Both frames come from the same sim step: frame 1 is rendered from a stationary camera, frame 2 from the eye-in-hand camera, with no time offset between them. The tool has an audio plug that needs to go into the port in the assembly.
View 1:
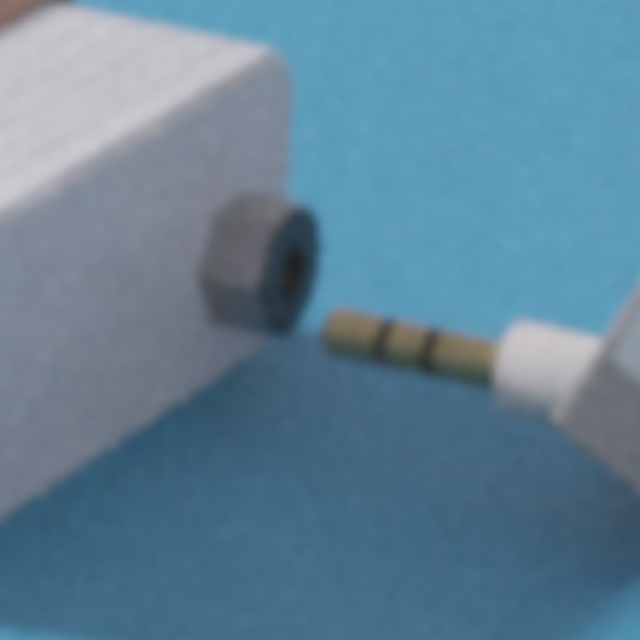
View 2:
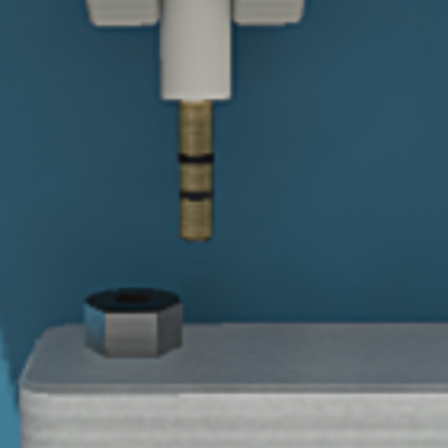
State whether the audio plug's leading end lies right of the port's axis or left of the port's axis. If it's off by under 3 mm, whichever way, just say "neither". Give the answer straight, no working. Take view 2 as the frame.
right

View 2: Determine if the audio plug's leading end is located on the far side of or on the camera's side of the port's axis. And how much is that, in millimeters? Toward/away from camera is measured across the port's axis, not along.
1.1 mm to the far side

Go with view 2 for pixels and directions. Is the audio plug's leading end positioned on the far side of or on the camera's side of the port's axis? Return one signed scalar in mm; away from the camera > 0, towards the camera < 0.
1.1

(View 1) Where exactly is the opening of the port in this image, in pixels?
(292, 271)

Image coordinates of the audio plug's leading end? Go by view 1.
(328, 330)

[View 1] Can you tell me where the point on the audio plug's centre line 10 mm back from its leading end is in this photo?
(460, 358)

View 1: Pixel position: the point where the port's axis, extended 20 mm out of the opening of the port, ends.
(554, 327)

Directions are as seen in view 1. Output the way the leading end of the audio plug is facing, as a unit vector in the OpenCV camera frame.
[-0.96, -0.22, 0.18]

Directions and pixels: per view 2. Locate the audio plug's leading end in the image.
(196, 239)

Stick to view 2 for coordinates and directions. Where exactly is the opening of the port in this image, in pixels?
(132, 299)

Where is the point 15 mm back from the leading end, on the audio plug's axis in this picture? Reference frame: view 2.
(195, 86)

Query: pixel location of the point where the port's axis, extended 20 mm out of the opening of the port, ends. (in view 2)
(128, 96)

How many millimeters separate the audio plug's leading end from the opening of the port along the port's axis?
5.8 mm

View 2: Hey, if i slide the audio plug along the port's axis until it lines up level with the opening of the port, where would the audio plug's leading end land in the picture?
(196, 295)

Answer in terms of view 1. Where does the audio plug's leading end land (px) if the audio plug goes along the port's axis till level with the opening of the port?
(252, 313)

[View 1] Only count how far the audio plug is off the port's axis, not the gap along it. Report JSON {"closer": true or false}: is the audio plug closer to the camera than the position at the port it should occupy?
{"closer": true}

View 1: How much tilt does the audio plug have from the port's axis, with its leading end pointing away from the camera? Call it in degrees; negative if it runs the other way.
0.0
